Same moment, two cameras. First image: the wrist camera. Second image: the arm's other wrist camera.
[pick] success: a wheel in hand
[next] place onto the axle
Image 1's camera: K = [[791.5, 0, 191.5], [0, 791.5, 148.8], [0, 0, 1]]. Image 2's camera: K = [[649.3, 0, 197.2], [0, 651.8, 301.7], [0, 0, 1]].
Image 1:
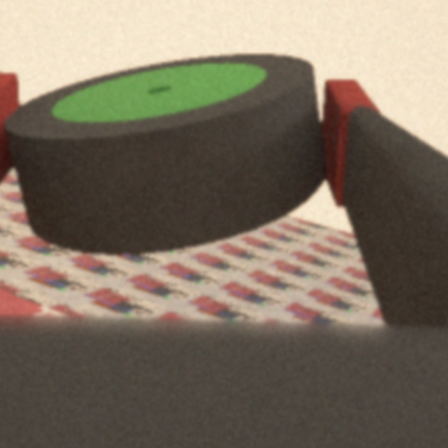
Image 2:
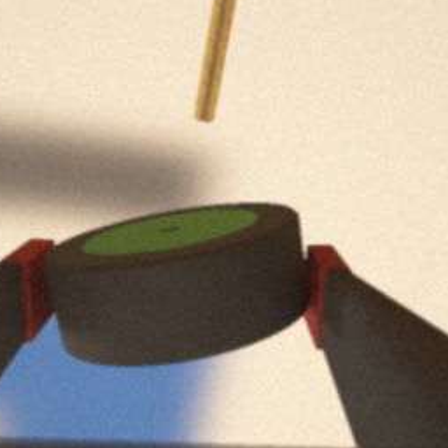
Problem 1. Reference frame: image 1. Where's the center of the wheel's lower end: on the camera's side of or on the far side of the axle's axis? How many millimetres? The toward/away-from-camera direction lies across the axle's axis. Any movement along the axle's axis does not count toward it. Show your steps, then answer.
Image 1: leading end at (177, 191), axle at (136, 320)
Image 2: leading end at (170, 229), axle at (203, 120)
Let g be the gap along the axis, d the offset away from image 1's camera, and s the offset to the right in image 1
s ≈ 2.9 mm
In image 1 it looks 23.4 mm out along the axis: 0.94 g + 0.35 d = 23.4
In image 2 it looks 22.7 mm out along the axis: 0.98 g - 0.2 d = 22.7
Solving: g = 23.8 mm, d = 3.0 mm
Answer: far side, 3.0 mm
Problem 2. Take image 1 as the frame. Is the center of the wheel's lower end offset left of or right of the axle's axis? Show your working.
Leading end at (177, 191), axle at (136, 320)
Gap along the axis ≈ 23.8 mm
Pushed straight on, it lands at (153, 317)
Its miss has a component of 15.8 px right
Scale that way ≈ 5.51 px/mm
Offset = 15.8 / 5.51 = 2.9 mm
Answer: right
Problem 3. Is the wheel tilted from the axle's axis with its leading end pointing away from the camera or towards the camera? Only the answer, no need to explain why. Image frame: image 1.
away
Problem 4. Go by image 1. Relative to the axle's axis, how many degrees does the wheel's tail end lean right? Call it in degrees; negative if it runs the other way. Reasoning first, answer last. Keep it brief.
Leading end at (177, 191)
10 mm back along its center line: (167, 138)
If it were straight, that would be at (187, 137)
The difference has a component of 19.5 px left
At about 5.66 px/mm, that's 19.5 / 5.66 = 3.4 mm
Its tail end leans asin(3.4 / 10) = 20° that way, so its leading end points right
Answer: -20
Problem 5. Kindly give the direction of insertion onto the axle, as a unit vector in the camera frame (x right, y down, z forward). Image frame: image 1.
[-0.19, 0.97, 0.14]
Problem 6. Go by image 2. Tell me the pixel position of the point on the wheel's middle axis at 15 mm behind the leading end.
(182, 298)
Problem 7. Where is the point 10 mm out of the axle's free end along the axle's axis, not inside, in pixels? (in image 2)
(194, 171)
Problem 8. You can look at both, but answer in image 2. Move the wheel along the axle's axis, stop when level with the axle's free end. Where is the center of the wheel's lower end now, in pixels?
(189, 114)
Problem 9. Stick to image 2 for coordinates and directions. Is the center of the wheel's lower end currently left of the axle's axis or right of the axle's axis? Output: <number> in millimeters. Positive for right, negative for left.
-2.8
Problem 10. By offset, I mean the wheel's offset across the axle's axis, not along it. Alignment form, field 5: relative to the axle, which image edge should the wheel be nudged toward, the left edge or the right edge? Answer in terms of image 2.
Right edge
